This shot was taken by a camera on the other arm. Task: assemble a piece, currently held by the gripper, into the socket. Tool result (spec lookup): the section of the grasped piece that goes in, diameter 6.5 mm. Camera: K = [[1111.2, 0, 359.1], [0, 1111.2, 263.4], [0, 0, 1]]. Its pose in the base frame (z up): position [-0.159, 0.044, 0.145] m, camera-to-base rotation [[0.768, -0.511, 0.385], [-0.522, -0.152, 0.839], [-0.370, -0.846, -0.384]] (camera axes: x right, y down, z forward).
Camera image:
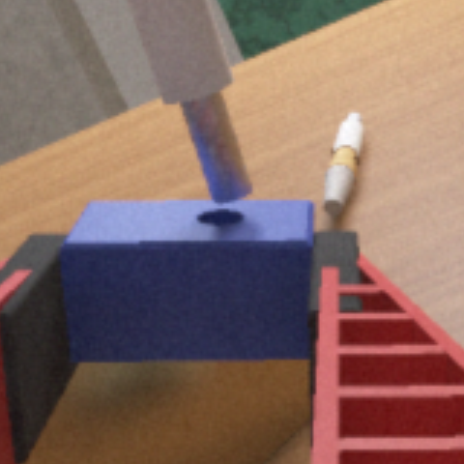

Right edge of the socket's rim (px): [243, 216]
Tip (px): [233, 195]
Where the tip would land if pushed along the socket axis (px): [233, 212]
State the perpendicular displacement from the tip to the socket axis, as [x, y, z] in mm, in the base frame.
[-2.6, -0.9, 0.8]
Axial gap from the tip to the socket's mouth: 0.27 cm
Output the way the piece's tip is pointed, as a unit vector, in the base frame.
[-0.11, 0.04, -0.99]
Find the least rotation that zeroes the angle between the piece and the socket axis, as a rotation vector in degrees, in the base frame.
[8, 13, 0]
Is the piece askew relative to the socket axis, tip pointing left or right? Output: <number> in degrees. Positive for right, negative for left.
14.9
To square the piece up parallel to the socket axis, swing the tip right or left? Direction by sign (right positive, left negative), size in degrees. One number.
-14.9
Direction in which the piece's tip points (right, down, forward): [0.26, 0.89, 0.37]
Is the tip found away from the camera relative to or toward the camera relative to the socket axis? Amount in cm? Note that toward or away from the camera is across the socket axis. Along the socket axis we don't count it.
Away, 0.19 cm
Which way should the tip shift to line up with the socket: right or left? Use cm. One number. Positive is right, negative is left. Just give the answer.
-0.21
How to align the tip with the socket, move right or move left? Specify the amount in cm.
Left, 0.21 cm
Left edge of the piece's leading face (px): [212, 201]
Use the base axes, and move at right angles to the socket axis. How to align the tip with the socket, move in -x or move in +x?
-x
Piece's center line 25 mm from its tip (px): [180, 36]
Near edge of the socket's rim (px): [220, 225]
